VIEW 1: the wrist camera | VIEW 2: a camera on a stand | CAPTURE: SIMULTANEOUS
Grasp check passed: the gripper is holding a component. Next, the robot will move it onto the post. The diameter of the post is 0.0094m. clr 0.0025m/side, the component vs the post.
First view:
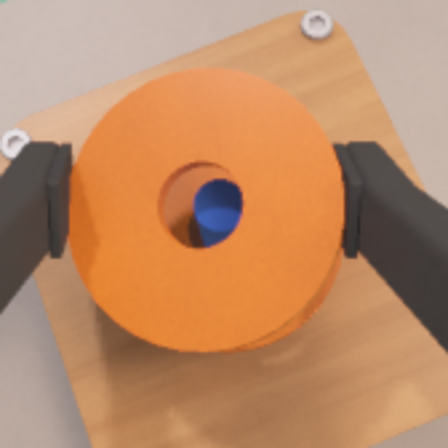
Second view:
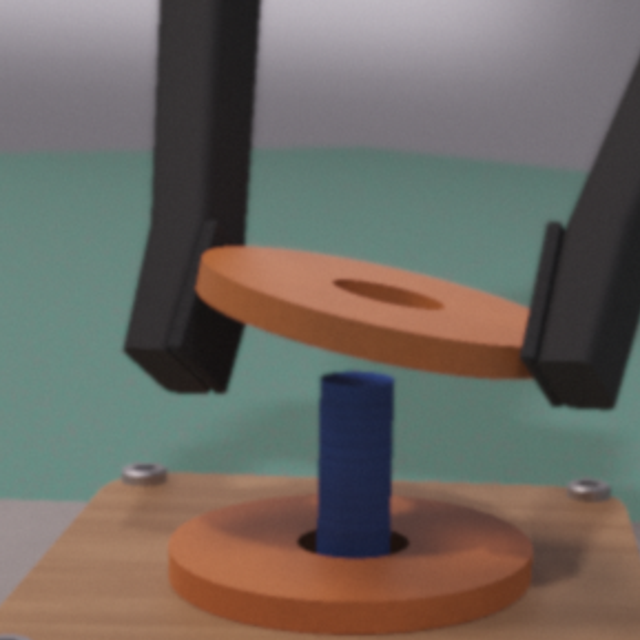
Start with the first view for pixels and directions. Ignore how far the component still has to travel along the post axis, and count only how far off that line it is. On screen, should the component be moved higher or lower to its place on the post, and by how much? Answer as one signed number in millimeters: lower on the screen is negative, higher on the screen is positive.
+2.2 mm

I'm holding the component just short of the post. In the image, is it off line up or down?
down

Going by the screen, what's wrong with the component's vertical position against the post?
It's low

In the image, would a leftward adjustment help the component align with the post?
No

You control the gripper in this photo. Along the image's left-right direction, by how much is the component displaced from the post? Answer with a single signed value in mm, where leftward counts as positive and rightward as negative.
+2.1 mm

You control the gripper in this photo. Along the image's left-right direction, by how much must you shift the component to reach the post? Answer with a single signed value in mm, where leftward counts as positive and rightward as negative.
-2.1 mm

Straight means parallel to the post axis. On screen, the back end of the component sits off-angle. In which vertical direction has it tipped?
Down

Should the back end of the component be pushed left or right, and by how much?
Right, 10°

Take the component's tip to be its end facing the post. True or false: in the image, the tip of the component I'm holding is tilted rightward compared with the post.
True
